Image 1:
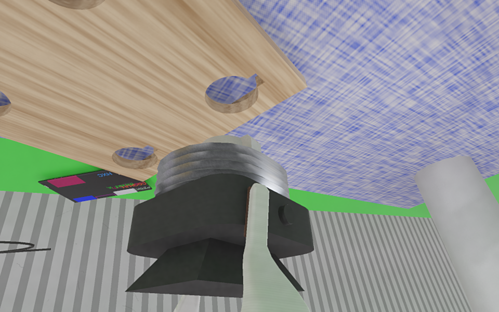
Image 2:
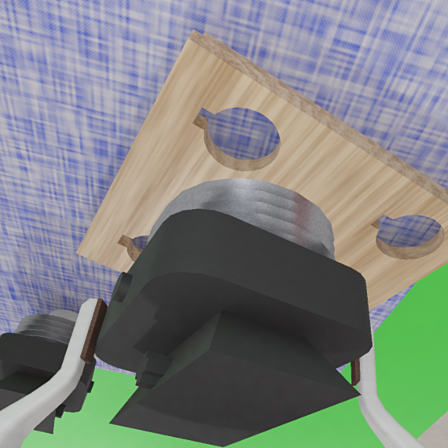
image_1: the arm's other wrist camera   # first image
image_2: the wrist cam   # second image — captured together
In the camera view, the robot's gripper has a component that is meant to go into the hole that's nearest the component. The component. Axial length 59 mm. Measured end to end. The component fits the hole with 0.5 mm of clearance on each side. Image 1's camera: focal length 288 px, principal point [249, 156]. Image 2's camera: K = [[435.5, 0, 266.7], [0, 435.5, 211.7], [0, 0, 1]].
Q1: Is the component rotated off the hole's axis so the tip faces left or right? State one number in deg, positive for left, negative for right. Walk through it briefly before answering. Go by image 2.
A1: Tip at [243, 210]
50 mm back along its center line: [223, 369]
If it were straight, that would be at [213, 361]
The difference has a component of 11.5 px right
At about 4.28 px/mm, that's 11.5 / 4.28 = 2.7 mm
Its tail end leans asin(2.7 / 50) = 3° that way, so its tip points left
So: 3

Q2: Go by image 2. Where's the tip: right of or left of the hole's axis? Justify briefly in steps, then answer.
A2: Tip at [243, 210], hole at [241, 141]
Gap along the axis ≈ 29.7 mm
Pushed straight in, it lands at [254, 153]
Its miss has a component of 14.5 px right
Scale that way ≈ 2.81 px/mm
Offset = 14.5 / 2.81 = 5.2 mm
So: right

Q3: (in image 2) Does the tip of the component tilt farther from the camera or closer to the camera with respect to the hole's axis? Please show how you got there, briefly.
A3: If it were straight, the component would be seen about 45° from end-on
It's seen about 49° from end-on
Its tail end leans 49 - 45 = 4° farther from the camera, so its tip points closer to the camera
So: closer

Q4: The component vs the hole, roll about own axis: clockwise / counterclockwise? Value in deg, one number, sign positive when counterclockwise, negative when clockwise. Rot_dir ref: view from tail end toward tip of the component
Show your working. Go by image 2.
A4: Across its tip, its midline runs from [204, 193] to [279, 226]
Matched to the hole, that would run from [204, 193] to [278, 226]
So it's rolled about 1° counterclockwise
So: 1

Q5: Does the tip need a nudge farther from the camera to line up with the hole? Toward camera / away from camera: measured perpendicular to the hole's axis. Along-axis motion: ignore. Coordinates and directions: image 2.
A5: no

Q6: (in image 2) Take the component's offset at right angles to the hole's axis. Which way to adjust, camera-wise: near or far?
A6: Near.

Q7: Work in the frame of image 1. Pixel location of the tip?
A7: [225, 149]

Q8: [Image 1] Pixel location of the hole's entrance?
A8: [231, 96]

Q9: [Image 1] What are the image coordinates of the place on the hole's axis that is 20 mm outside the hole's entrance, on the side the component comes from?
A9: [236, 128]

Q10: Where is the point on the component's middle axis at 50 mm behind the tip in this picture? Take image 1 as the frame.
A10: [225, 263]

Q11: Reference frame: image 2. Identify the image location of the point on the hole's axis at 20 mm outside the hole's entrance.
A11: [233, 177]

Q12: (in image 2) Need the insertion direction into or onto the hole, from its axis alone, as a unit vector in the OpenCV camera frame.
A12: [0.10, -0.70, 0.71]

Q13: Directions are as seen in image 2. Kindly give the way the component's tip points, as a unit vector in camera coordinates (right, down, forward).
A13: [0.06, -0.76, 0.65]

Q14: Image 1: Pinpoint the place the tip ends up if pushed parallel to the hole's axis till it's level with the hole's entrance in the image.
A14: [220, 100]

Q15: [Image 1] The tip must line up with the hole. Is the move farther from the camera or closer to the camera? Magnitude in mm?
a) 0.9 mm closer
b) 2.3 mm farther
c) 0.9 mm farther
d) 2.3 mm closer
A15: d

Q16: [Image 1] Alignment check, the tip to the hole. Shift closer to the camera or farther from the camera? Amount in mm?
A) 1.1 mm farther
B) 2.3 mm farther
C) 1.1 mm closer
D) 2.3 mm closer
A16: D
